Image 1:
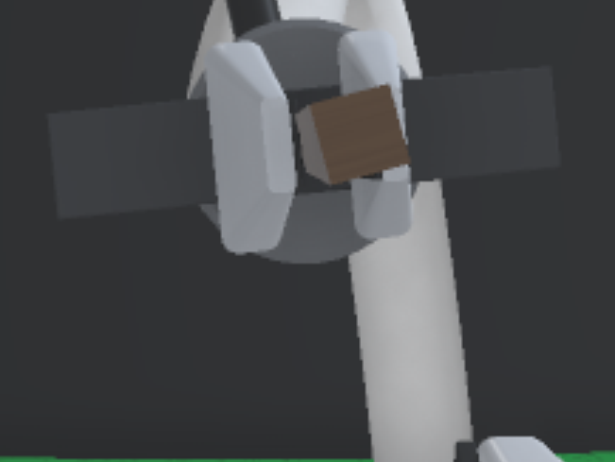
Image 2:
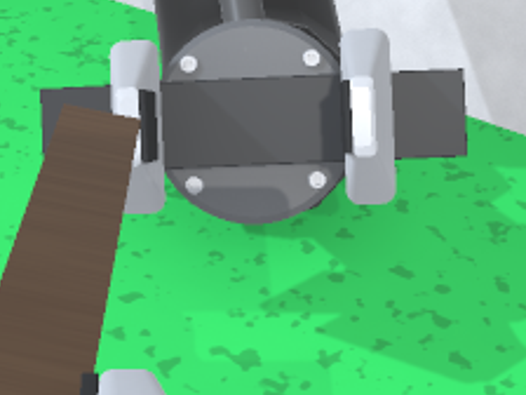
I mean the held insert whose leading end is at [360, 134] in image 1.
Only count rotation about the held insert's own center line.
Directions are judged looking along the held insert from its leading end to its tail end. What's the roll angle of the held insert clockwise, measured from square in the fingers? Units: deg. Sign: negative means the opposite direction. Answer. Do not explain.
-10
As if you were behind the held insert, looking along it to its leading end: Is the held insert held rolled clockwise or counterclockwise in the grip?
clockwise
